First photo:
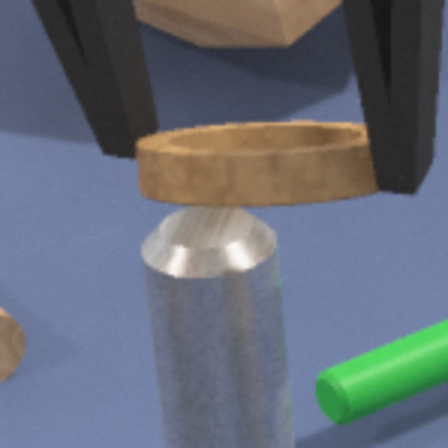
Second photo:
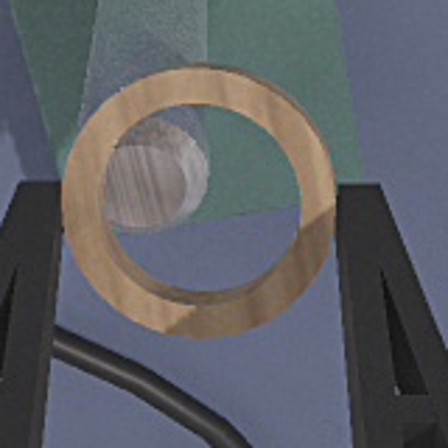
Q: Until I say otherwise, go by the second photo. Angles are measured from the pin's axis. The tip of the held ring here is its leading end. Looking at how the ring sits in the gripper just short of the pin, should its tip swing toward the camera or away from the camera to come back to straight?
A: Its tip should swing 18° toward the camera.
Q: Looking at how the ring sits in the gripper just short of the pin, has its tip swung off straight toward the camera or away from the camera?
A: Its tip has swung 18° away from the camera.
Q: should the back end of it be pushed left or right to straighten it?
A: right
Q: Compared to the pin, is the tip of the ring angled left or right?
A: Right.
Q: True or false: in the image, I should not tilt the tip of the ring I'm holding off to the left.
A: False
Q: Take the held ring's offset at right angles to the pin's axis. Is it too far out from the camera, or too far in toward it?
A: Too far in toward the camera, 1.8 mm.
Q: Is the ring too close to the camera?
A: Yes.
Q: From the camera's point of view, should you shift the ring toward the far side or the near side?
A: The far side
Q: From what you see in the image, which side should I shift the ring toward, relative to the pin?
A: The left
